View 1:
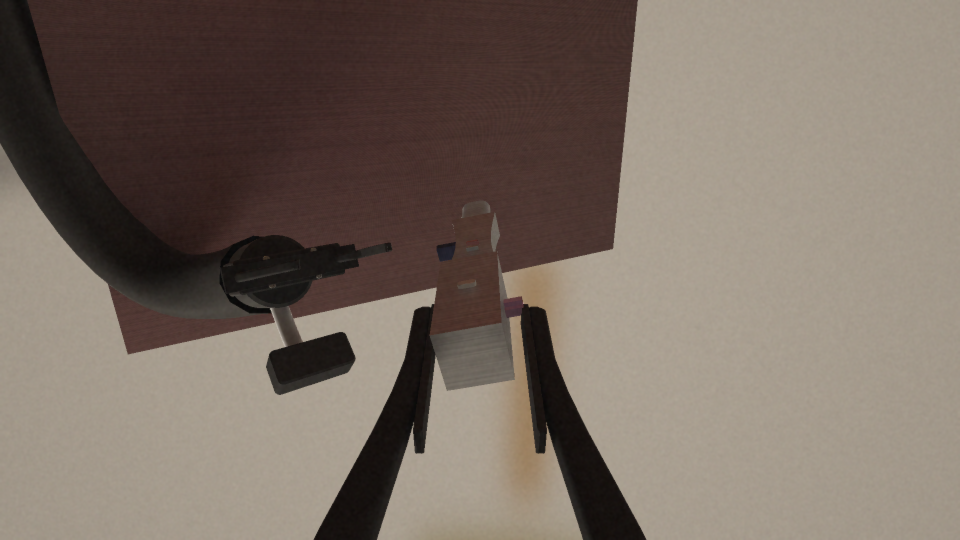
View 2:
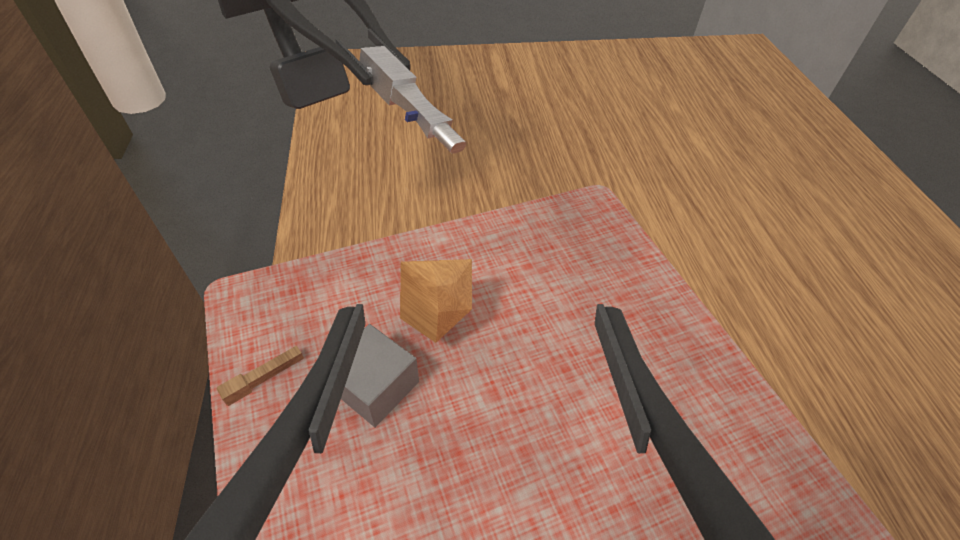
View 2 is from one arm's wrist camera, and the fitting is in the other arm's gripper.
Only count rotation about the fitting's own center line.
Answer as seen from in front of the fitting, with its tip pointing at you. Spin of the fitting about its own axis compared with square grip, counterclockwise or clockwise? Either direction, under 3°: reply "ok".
Clockwise

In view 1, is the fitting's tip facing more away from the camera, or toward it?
Away
